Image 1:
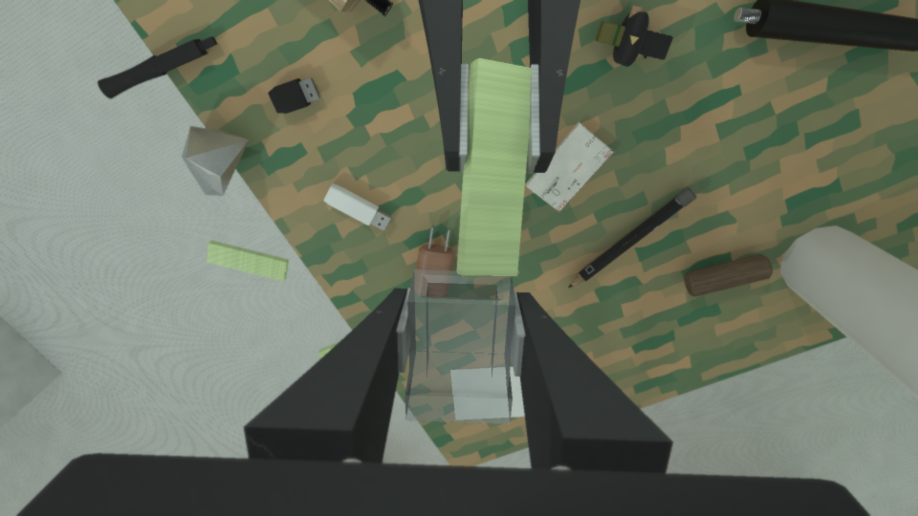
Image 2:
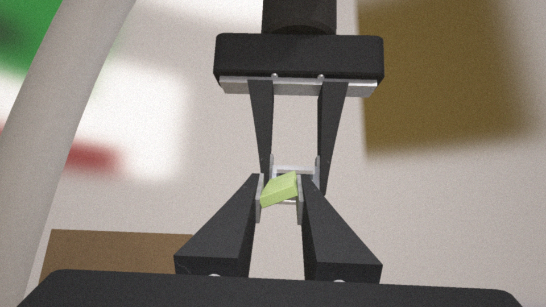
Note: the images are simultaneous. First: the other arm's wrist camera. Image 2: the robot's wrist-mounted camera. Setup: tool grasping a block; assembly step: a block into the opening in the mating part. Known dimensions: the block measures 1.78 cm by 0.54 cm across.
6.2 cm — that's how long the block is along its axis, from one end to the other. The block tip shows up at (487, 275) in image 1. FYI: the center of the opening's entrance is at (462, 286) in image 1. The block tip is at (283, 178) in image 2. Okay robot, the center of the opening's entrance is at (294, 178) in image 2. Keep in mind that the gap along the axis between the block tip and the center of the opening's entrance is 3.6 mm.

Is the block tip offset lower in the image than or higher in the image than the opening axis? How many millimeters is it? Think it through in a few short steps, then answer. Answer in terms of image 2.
Tip at (283, 178), opening at (294, 178)
Gap along the axis ≈ 3.6 mm
Pushed straight in, it lands at (283, 179)
Its miss has a component of 0.8 px down in the image
Scale that way ≈ 1.42 px/mm
Offset = 0.8 / 1.42 = 0.6 mm
Final answer: 0.6 mm lower

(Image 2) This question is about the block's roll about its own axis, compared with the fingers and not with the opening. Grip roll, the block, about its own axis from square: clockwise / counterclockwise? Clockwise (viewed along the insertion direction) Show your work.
Across its tip, its midline runs from (271, 183) to (296, 173)
Square in the fingers, that would run from (270, 177) to (297, 179)
So it's rolled about 23° counterclockwise
Final answer: Counterclockwise

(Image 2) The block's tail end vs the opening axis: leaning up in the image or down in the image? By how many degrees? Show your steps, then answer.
Tip at (283, 178)
50 mm back along its center line: (279, 192)
If it were straight, that would be at (284, 155)
The difference has a component of 35.0 px down in the image
At about 1.91 px/mm, that's 35.0 / 1.91 = 18.3 mm
Its tail end leans asin(18.3 / 50) = 21° that way, so its tip points up in the image
Final answer: 21 deg down

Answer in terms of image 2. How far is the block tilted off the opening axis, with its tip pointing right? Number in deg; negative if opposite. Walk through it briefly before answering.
Tip at (283, 178)
50 mm back along its center line: (279, 192)
If it were straight, that would be at (284, 155)
The difference has a component of 5.4 px left
At about 1.97 px/mm, that's 5.4 / 1.97 = 2.7 mm
Its tail end leans asin(2.7 / 50) = 3° that way, so its tip points right
Final answer: +3

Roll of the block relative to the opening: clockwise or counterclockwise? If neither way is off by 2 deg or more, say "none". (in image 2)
Counterclockwise

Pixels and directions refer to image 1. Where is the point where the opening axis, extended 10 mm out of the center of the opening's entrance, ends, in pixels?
(463, 257)

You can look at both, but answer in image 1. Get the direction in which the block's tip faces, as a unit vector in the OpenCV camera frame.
[-0.07, 0.99, 0.12]

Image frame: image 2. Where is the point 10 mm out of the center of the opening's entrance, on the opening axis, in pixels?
(295, 175)

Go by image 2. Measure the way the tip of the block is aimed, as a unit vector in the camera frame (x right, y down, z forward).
[0.08, -0.06, 1.00]

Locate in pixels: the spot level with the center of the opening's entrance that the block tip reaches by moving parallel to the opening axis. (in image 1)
(486, 285)
